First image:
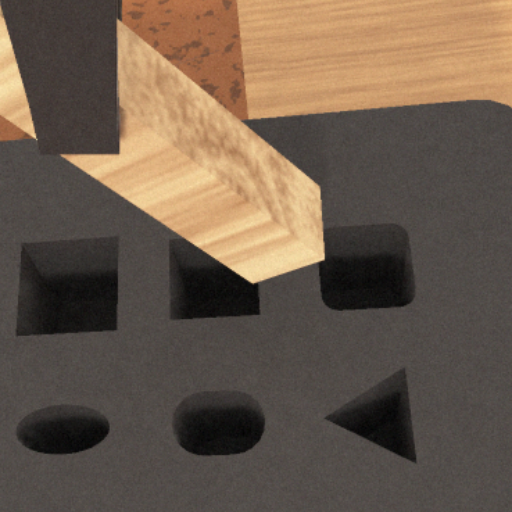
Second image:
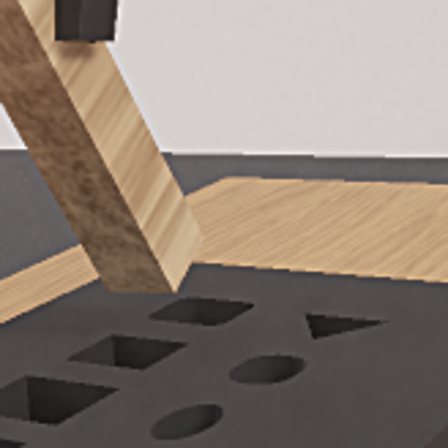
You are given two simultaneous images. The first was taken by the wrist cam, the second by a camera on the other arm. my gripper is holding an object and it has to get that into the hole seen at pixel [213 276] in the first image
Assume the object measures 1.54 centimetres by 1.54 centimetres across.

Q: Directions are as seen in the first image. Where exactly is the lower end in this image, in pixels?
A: (286, 235)

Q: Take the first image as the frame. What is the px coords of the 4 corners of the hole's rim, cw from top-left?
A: (169, 239), (255, 233), (260, 314), (169, 320)

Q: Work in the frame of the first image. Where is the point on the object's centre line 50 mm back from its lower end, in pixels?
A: (108, 102)

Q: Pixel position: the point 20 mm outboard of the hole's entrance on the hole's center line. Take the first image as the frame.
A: (201, 231)

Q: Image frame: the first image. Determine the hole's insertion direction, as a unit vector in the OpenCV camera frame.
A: [0.17, 0.47, 0.87]

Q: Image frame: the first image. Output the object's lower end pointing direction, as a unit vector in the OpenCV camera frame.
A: [0.64, 0.43, 0.63]

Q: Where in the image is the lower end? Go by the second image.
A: (156, 265)

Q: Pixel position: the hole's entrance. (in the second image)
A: (127, 351)

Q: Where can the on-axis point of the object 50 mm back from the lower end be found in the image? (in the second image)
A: (50, 69)

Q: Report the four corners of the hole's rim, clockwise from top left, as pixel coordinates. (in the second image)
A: (63, 359), (112, 334), (189, 343), (143, 370)

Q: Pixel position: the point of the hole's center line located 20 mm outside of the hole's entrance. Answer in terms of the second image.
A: (119, 251)

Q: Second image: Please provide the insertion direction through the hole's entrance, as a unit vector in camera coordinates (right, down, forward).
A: [0.09, 0.97, 0.21]

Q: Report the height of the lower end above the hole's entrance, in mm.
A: 13.4 mm

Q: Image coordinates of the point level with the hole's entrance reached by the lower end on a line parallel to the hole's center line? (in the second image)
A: (160, 329)

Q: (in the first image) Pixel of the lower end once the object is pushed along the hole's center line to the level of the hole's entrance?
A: (289, 264)

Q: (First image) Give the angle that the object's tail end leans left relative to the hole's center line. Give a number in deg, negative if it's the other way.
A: 29

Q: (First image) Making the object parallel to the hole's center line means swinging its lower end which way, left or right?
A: left

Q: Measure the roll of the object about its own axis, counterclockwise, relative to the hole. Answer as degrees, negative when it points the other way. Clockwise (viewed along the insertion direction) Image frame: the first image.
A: 0

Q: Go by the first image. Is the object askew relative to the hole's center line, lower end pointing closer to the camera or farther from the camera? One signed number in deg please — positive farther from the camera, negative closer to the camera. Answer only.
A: -9

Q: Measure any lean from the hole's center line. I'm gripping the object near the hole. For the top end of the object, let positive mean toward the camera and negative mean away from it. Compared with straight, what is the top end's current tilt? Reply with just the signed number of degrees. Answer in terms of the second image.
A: 24

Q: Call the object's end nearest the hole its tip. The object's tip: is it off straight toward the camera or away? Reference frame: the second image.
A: Away, by 24°.
